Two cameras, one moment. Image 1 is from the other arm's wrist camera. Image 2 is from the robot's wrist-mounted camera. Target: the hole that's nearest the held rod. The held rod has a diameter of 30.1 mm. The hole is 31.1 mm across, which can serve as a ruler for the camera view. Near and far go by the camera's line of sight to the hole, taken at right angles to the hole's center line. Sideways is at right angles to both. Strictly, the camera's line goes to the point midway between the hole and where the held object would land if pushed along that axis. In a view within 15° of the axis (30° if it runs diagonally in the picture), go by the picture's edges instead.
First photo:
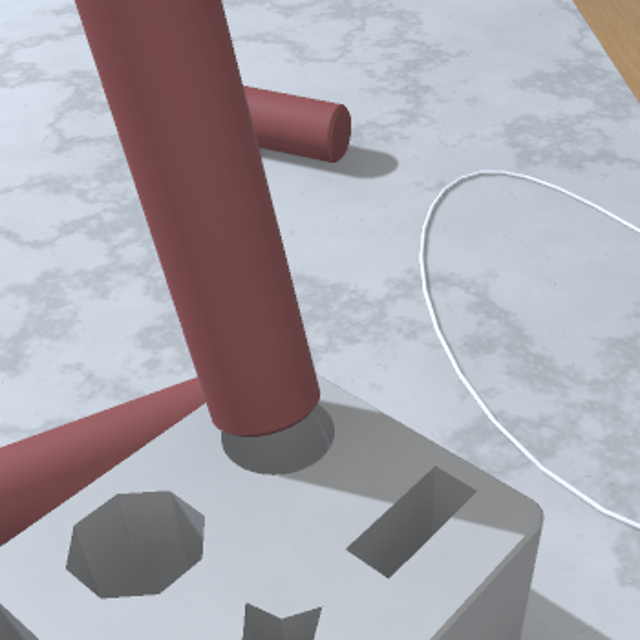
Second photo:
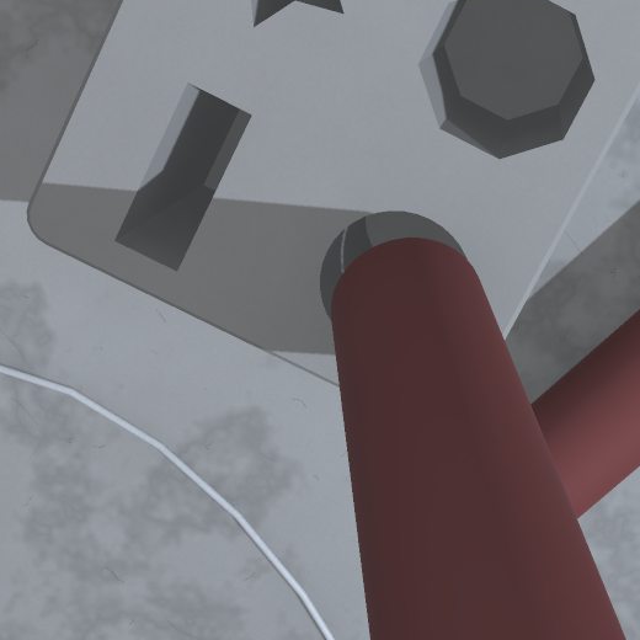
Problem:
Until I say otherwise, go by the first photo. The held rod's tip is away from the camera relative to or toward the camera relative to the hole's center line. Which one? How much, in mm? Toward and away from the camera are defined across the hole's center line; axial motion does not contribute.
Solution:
3 mm away
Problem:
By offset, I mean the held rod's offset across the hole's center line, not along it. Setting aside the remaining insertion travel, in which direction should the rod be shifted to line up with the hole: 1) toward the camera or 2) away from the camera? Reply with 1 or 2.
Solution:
1
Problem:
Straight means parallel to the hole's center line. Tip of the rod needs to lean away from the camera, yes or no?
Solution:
Yes
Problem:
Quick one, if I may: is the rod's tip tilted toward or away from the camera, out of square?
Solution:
Toward
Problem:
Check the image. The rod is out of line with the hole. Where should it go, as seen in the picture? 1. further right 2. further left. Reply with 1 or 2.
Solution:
1
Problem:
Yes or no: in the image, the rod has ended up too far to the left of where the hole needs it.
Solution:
Yes
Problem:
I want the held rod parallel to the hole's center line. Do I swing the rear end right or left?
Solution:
right
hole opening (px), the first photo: (278, 433)
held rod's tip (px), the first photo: (268, 410)
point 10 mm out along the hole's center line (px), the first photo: (275, 406)
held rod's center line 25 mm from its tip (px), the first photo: (244, 328)
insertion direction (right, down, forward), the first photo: [-0.02, 0.71, 0.70]
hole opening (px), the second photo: (396, 285)
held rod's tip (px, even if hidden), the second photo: (406, 302)
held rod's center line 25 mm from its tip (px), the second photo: (424, 367)
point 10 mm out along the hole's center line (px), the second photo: (389, 299)
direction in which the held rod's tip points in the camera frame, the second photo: [-0.23, -0.37, 0.90]
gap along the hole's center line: 6 mm
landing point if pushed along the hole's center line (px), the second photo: (410, 293)
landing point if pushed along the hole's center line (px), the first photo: (269, 427)
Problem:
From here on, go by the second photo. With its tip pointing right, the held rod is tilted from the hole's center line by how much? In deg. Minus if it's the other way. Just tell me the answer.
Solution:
-16.6
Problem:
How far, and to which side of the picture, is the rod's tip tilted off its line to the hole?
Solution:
16.6° to the left
